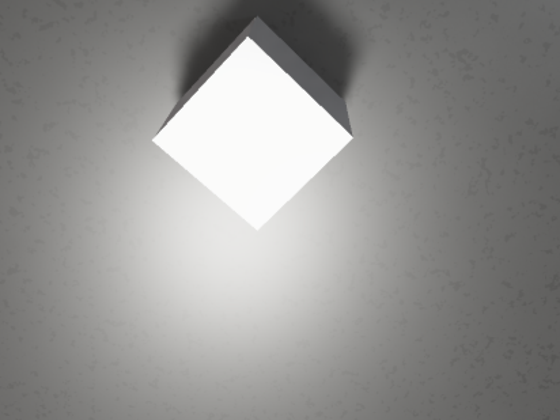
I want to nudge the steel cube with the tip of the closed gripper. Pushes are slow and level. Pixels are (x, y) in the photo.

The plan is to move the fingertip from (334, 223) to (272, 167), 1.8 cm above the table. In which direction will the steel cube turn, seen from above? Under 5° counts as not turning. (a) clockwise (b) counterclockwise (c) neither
a
